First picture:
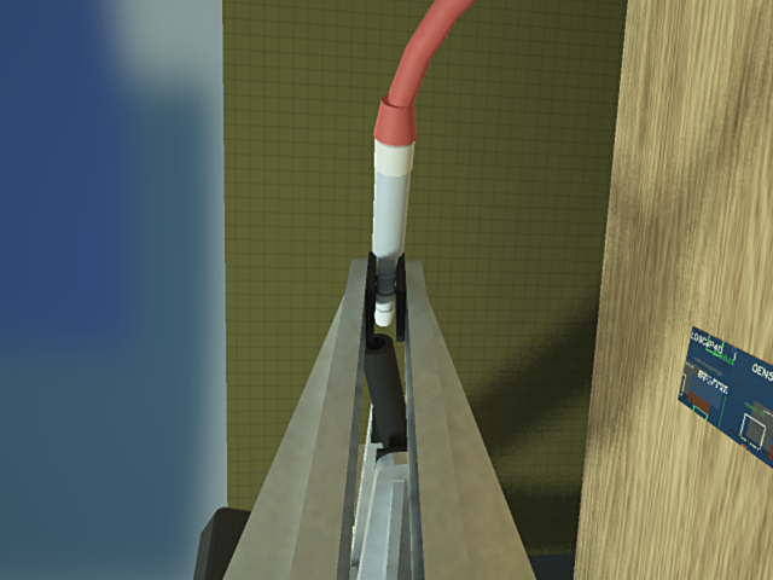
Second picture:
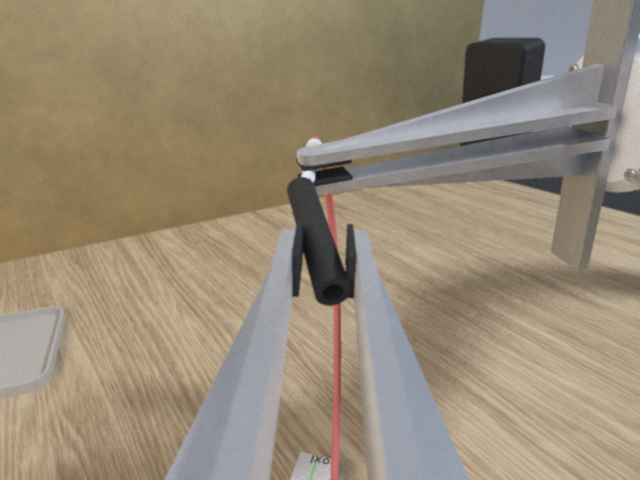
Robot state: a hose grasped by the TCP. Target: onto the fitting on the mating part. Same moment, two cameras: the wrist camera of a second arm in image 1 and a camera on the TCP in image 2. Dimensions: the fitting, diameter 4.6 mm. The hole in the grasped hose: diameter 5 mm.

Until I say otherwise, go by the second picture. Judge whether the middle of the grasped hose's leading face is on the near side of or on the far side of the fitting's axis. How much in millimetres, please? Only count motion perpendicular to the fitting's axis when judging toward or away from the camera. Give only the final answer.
near side, 1.1 mm
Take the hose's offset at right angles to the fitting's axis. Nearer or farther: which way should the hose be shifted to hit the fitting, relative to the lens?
Farther
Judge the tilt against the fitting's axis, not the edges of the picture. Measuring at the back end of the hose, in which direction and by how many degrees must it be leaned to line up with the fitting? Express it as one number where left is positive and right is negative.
+15.6°
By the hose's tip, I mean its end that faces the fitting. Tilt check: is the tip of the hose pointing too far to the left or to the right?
left
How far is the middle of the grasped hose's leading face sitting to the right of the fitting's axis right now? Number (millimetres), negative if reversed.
-1.6
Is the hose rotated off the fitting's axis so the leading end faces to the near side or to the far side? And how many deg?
near side, 8.2°
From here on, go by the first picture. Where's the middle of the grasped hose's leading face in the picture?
(375, 343)
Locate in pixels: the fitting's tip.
(383, 320)
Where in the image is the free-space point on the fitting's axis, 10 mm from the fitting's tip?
(381, 348)
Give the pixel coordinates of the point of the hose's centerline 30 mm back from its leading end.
(394, 430)
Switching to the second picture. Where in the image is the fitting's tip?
(307, 182)
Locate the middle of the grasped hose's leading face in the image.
(300, 188)
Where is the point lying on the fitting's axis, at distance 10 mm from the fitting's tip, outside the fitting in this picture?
(305, 193)
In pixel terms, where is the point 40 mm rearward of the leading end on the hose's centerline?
(327, 274)
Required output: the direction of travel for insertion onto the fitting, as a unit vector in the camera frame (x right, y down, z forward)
[0.04, -0.44, 0.89]
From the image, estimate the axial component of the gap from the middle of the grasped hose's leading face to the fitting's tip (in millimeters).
9.8 mm
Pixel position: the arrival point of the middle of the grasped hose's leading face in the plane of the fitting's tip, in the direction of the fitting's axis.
(303, 178)
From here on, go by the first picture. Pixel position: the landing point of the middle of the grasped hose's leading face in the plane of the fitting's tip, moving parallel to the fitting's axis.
(376, 316)
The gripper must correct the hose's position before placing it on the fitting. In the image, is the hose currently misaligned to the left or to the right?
To the left
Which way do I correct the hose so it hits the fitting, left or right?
right
